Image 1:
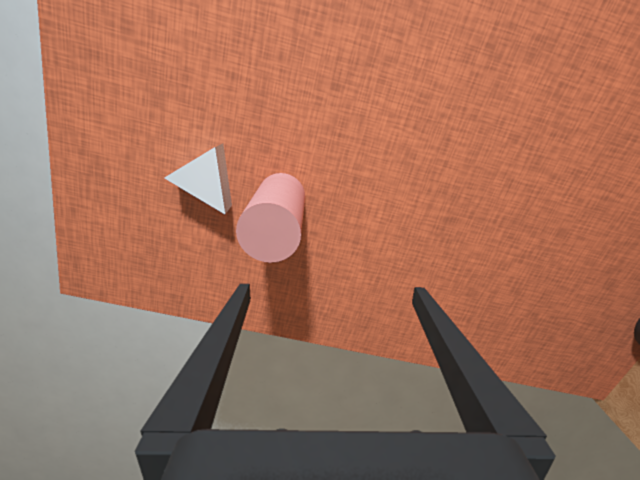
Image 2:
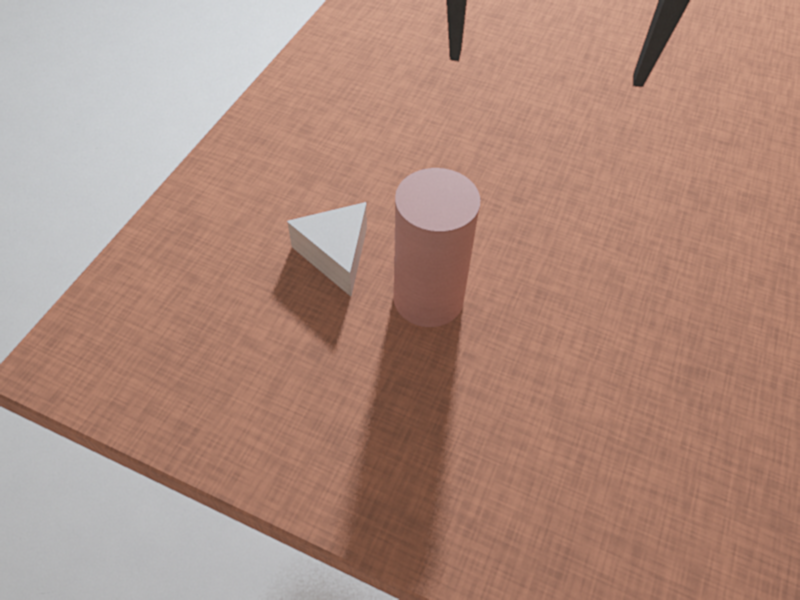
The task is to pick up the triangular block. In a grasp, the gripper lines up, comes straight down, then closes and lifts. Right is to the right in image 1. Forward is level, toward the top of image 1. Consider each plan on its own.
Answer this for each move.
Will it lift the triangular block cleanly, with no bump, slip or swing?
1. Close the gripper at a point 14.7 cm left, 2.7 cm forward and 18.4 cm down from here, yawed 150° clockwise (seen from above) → No.
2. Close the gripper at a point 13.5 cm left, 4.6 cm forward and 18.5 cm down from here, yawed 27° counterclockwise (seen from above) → No.
